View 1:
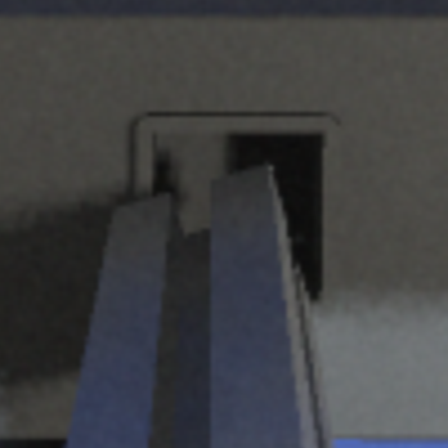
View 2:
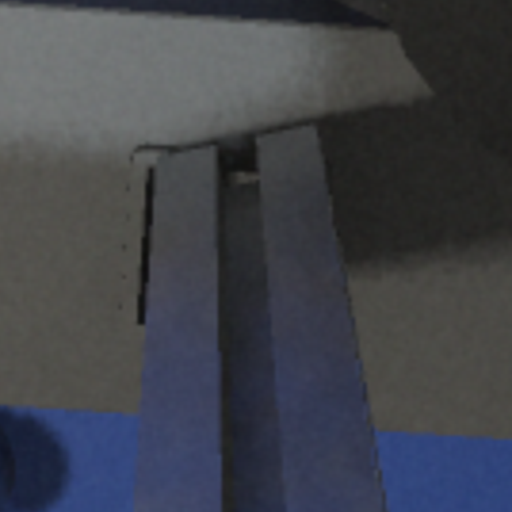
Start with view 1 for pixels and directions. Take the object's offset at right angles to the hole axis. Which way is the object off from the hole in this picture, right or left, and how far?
Left, 2.2 mm
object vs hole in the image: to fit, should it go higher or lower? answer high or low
high
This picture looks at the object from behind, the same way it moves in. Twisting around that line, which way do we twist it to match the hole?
Clockwise.
